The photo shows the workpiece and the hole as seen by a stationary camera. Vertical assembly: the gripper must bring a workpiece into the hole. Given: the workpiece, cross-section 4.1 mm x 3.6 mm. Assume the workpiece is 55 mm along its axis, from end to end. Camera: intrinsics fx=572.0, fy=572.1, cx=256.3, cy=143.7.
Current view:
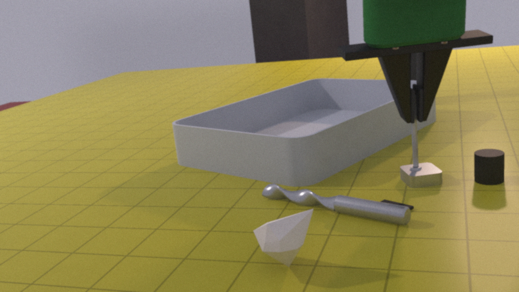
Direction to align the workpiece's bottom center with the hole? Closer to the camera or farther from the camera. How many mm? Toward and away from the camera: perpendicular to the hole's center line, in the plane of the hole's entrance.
Can't tell exactly from this view: probably between 8.0 mm closer and 3.0 mm farther. A closer look or another angle would help.
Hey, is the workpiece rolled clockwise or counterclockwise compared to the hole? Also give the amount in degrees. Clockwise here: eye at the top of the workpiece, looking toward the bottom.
Hard to tell from this view: probably between 40 degrees clockwise and 42 degrees counterclockwise. A closer look or another angle would help.
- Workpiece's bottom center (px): (415, 166)
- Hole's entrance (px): (415, 166)
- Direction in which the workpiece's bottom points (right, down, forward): [0.11, 0.96, 0.26]
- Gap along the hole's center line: 0.2 mm
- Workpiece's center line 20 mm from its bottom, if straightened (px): (414, 140)
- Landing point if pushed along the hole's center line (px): (415, 166)
